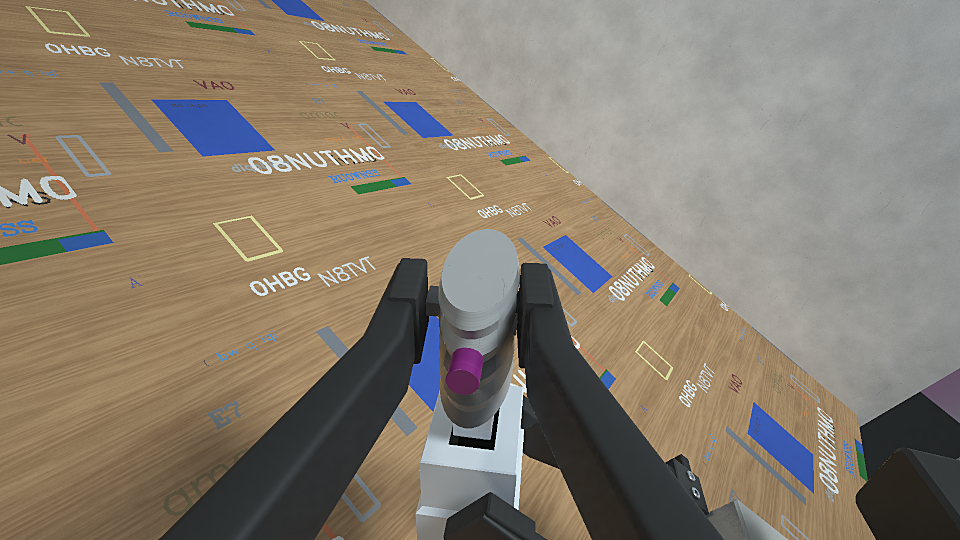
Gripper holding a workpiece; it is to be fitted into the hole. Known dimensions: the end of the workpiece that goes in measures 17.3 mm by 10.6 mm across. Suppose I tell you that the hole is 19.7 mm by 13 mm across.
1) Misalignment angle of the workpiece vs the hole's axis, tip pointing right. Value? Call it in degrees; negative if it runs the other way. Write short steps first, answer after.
Tip at x=475, y=415
50 mm back along its center line: x=480, y=268
If it were straight, that would be at x=480, y=268
The difference has a component of 0.5 px right
At about 4.13 px/mm, that's 0.5 / 4.13 = 0.1 mm
Its back end leans asin(0.1 / 50) = 0° that way
Final answer: 0
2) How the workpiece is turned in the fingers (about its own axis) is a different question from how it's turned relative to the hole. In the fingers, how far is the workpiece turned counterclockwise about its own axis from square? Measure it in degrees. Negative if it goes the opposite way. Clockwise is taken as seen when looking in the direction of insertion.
-6
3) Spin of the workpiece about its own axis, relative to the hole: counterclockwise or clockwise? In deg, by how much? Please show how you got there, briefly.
Across its tip, its midline runs from x=458, y=413 to x=493, y=417
Matched to the hole, that would run from x=458, y=413 to x=493, y=417
So it's rolled about 0°
Final answer: 0 degrees
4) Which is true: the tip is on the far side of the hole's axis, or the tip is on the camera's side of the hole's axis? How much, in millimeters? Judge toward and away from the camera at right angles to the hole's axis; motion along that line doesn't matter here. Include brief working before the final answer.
Tip at x=475, y=415, hole at x=476, y=420
Gap along the axis ≈ 3.4 mm
Pushed straight in, it lands at x=475, y=423
Its miss has a component of 2.9 px towards the camera
Scale that way ≈ 2.62 px/mm
Offset = 2.9 / 2.62 = 1.1 mm
Final answer: camera's side, 1.1 mm
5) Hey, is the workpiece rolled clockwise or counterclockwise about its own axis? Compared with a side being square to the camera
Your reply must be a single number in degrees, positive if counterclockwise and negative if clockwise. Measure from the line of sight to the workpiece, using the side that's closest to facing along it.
-6
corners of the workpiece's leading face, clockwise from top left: x=463, y=393, x=495, y=396, x=489, y=440, x=453, y=435
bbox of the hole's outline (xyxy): [448, 394, 501, 450]
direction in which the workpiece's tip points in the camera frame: [-0.03, 0.87, 0.50]
